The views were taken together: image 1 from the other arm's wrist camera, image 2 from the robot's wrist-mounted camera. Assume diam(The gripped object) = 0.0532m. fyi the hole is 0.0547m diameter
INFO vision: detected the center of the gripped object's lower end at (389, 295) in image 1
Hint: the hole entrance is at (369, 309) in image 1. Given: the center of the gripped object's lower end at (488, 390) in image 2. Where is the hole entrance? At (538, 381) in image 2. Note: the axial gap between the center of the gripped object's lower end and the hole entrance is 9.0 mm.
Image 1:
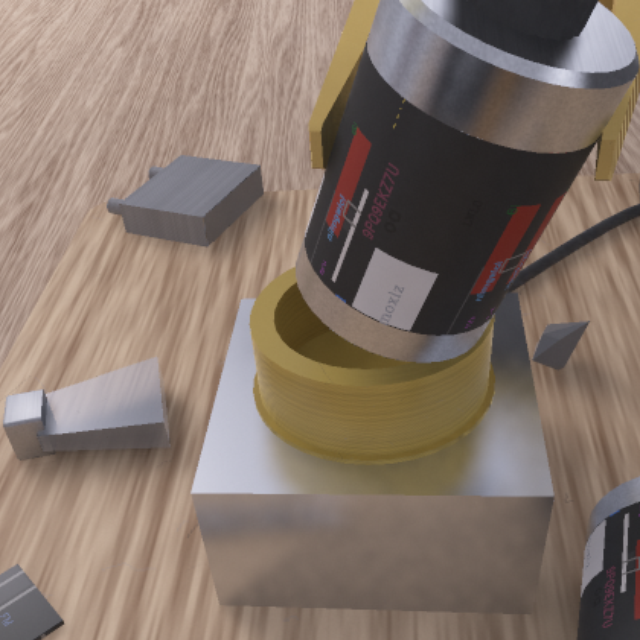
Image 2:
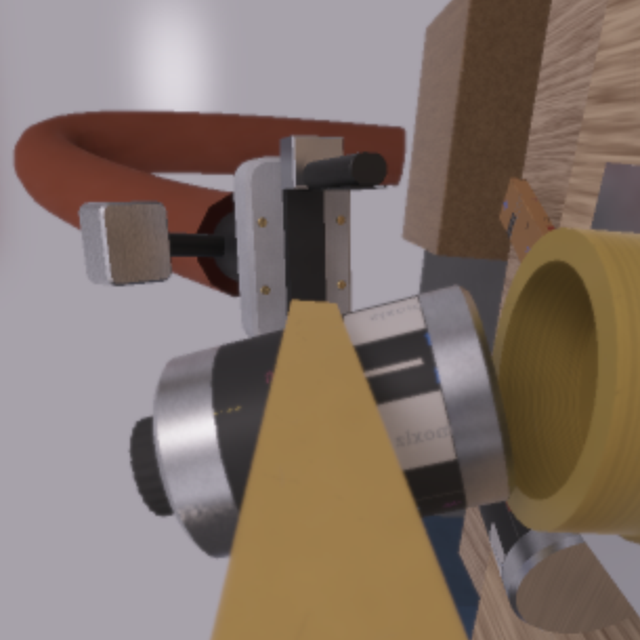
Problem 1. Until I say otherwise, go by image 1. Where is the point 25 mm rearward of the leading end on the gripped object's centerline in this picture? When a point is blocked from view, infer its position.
(423, 218)
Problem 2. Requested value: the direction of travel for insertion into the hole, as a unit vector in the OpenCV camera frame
[0.10, 0.72, 0.69]
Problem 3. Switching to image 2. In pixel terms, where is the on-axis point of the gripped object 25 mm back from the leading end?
(388, 413)
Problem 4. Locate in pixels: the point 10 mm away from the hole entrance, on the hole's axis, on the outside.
(496, 378)
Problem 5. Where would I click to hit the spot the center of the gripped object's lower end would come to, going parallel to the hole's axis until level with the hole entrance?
(524, 392)
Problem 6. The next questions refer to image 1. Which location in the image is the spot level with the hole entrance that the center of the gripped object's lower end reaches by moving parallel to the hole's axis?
(389, 323)
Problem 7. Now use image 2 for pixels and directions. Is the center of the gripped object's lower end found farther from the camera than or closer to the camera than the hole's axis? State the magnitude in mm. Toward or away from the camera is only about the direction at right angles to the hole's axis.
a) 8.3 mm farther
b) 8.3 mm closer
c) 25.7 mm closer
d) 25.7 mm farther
a
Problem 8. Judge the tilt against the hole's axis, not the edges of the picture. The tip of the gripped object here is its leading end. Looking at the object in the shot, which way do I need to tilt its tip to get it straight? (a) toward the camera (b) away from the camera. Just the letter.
b
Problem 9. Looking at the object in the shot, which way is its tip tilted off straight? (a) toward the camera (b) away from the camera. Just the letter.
a
